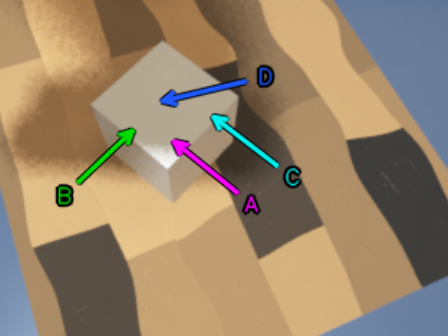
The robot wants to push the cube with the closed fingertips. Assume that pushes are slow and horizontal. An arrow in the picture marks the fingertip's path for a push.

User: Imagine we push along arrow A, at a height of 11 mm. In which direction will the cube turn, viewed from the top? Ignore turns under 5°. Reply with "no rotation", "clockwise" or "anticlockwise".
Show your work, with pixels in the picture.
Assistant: The push goes from (236, 192) to (174, 142).
In the picture, it goes mostly left.
The center of mass is at (168, 125). Projected to the push's height, it's at (169, 138).
The push's line passes through the center of mass.
Pushing left, through the center of mass, slides it with almost no turn.
Answer: no rotation
